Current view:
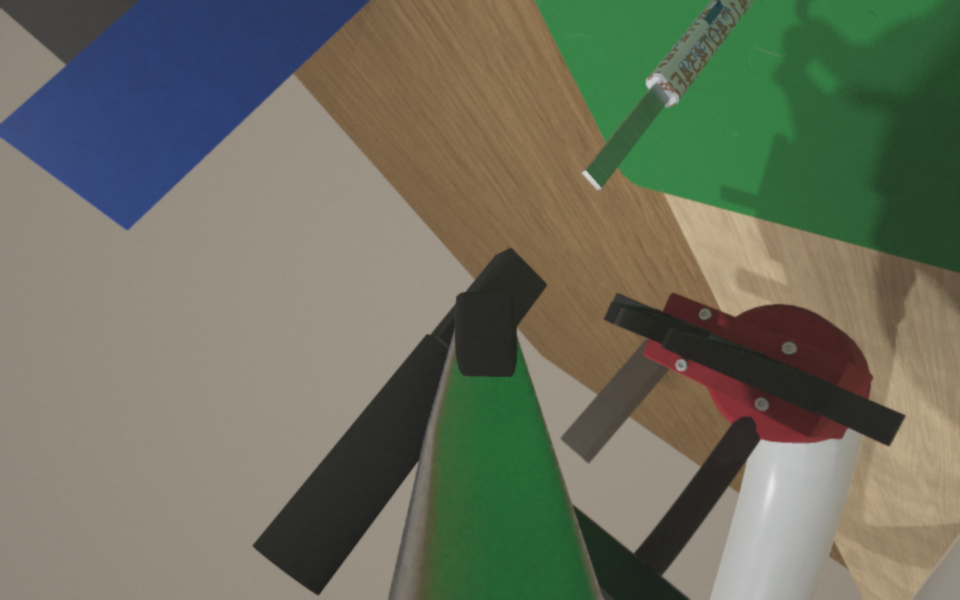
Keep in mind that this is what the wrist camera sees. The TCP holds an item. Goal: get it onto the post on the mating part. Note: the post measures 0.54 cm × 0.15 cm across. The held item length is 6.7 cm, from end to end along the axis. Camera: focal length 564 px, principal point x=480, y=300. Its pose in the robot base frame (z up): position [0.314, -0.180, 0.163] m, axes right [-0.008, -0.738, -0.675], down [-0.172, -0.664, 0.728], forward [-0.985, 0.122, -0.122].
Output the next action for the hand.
It's lined up and straight, so slide it straight on.
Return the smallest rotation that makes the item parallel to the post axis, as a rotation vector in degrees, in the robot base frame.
[0, 0, 0]
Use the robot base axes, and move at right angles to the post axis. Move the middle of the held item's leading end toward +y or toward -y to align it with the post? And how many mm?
0 mm
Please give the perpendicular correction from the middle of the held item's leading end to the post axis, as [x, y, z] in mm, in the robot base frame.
[0.0, -0.1, 0.0]
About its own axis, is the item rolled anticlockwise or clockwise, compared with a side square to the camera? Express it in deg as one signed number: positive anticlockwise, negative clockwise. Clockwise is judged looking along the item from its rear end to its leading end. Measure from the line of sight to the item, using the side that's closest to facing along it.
-15.6
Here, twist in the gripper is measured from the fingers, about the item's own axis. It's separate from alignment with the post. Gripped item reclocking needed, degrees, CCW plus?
+26.4°
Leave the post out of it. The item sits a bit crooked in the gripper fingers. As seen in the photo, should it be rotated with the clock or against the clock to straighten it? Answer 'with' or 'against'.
against
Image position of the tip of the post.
x=591, y=180
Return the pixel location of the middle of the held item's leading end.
x=521, y=269
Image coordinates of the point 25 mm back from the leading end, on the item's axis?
x=448, y=363
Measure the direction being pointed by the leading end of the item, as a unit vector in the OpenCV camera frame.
[0.57, -0.71, 0.40]
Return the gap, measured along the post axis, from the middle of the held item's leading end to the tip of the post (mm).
29 mm
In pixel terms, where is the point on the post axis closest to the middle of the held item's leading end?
x=521, y=269
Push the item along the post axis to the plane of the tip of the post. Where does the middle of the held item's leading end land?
x=591, y=180
